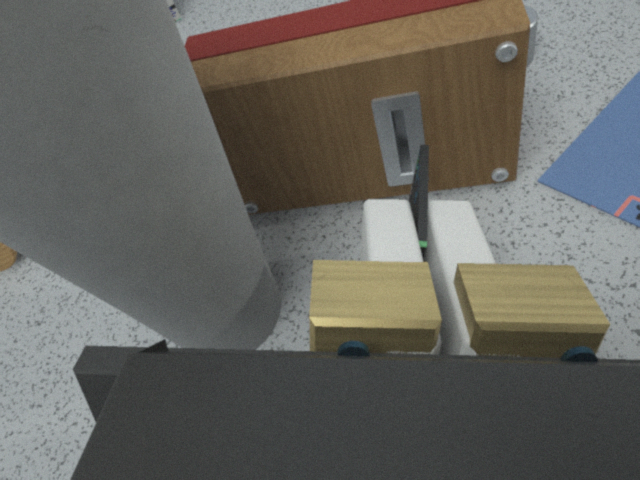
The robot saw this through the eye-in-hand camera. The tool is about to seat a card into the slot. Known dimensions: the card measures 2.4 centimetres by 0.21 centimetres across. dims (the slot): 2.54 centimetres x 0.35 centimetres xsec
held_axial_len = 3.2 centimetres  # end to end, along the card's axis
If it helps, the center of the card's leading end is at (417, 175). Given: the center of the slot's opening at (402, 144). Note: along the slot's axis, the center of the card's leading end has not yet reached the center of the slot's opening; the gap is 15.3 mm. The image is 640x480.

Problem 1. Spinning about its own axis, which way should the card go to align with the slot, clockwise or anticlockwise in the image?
It should go anticlockwise.
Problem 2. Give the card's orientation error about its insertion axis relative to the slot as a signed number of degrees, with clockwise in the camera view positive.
14°
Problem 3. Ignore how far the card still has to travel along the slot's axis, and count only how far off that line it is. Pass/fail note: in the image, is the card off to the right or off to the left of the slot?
Off to the right
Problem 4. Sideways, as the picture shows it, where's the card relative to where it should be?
Too far right
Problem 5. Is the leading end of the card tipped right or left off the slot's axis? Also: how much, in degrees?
5° right
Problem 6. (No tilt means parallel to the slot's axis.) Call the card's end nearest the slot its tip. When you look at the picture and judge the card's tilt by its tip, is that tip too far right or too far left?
The tip is too far right.
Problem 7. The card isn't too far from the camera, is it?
No, it isn't.
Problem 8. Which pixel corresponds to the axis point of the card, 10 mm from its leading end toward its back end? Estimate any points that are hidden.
(416, 203)
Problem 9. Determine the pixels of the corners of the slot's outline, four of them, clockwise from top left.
(390, 112), (403, 110), (412, 173), (401, 174)
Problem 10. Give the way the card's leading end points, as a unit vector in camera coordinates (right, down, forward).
[0.14, -0.81, 0.57]
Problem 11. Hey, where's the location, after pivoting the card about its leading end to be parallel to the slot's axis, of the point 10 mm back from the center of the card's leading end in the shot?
(420, 203)
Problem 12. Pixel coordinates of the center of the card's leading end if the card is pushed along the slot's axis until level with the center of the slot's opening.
(414, 137)
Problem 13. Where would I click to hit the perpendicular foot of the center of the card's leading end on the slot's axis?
(405, 182)
